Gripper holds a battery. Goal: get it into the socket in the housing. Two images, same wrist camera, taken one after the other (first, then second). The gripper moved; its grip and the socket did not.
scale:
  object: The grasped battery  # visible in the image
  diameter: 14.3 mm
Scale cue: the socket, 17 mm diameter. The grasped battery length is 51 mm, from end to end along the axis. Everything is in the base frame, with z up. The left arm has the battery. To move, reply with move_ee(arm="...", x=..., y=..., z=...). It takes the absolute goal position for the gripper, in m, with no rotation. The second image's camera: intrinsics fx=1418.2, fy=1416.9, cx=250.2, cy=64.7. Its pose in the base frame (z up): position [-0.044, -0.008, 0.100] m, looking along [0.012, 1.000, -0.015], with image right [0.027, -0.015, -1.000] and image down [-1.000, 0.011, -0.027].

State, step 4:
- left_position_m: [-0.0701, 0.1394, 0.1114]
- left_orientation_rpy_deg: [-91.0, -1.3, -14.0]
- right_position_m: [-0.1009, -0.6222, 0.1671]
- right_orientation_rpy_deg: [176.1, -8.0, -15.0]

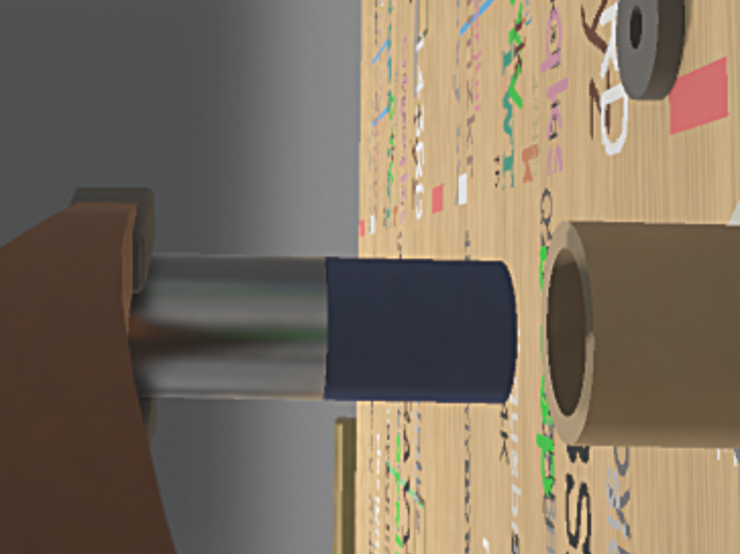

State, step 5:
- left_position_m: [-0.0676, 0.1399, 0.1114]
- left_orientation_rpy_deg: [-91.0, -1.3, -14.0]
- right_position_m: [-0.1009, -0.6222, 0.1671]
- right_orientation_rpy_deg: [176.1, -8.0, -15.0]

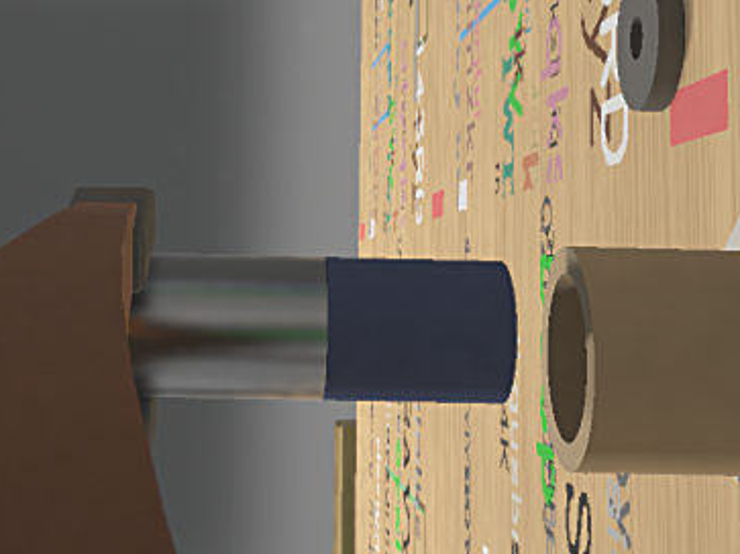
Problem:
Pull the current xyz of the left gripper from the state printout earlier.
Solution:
[-0.0676, 0.1399, 0.1114]
